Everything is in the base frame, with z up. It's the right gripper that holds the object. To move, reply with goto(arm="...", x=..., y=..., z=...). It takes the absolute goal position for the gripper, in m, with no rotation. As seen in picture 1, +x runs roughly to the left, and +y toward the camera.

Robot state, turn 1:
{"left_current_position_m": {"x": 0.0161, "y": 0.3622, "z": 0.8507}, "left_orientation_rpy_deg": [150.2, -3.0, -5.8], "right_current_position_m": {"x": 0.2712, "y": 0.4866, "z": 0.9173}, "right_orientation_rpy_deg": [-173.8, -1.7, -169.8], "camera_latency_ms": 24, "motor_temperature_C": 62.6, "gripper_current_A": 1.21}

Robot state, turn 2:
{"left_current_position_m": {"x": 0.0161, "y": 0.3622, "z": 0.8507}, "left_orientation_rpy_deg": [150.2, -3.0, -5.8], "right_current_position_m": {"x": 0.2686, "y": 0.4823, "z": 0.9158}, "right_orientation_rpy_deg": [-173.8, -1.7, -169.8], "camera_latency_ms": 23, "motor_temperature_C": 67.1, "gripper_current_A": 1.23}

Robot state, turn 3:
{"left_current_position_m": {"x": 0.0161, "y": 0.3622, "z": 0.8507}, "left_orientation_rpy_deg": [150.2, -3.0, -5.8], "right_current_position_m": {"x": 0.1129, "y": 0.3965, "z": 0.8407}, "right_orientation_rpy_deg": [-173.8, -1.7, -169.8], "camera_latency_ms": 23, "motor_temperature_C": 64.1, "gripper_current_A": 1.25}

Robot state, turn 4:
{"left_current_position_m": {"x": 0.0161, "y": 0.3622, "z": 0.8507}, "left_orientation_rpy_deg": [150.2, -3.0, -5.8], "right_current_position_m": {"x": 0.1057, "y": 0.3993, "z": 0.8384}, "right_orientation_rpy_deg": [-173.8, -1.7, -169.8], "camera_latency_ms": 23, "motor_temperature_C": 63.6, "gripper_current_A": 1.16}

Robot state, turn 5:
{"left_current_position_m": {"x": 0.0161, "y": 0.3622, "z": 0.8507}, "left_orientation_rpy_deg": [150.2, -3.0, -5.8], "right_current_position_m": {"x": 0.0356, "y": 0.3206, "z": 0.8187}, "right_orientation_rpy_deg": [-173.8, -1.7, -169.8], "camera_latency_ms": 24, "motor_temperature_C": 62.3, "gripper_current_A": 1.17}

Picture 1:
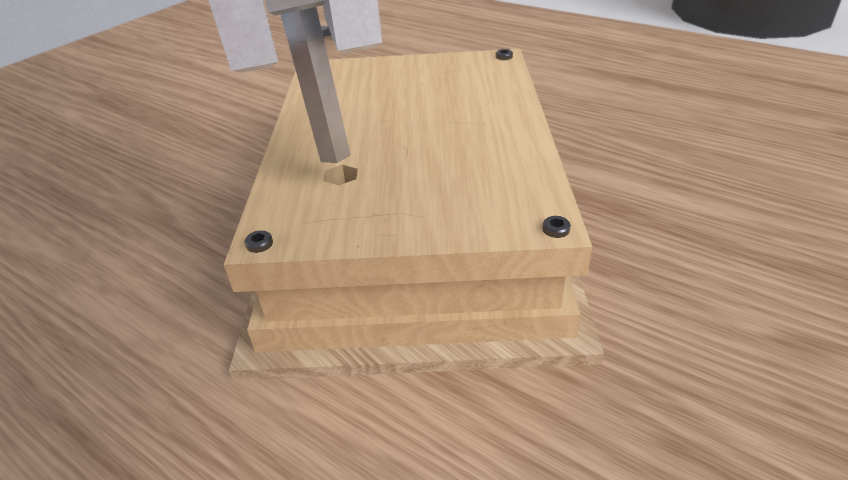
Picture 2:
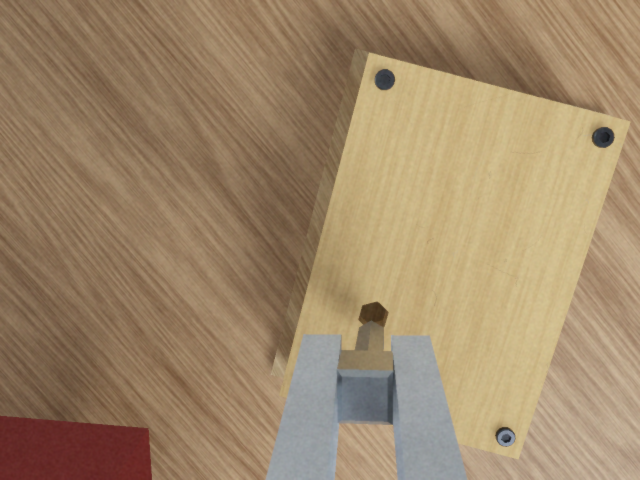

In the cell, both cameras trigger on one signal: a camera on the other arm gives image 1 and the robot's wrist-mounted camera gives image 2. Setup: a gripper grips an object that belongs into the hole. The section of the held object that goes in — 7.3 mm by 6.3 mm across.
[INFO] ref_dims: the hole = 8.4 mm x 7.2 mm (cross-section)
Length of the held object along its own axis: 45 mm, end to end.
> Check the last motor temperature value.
62.3 C
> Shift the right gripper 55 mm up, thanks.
goto(arm="right", x=0.0356, y=0.3206, z=0.8737)
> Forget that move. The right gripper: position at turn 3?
{"x": 0.1129, "y": 0.3965, "z": 0.8407}
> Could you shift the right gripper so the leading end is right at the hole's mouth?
goto(arm="right", x=0.0354, y=0.3176, z=0.8119)
